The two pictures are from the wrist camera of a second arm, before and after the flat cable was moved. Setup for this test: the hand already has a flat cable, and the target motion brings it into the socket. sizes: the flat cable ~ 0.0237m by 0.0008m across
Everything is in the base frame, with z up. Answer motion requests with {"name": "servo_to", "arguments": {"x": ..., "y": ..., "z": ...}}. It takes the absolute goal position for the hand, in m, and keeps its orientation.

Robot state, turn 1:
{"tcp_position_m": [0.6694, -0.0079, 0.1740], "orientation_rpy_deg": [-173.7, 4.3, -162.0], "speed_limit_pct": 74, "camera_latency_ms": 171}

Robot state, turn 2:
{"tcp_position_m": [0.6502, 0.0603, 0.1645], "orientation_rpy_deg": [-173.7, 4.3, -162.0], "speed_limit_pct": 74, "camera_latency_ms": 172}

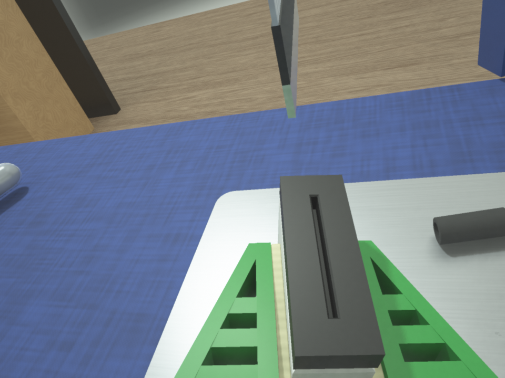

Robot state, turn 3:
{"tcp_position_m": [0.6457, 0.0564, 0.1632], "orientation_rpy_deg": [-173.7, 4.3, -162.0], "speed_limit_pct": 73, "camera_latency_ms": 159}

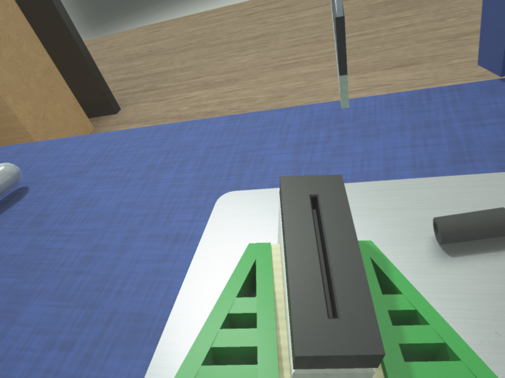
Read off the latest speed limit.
73%
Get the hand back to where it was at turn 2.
{"name": "servo_to", "arguments": {"x": 0.6502, "y": 0.0603, "z": 0.1645}}
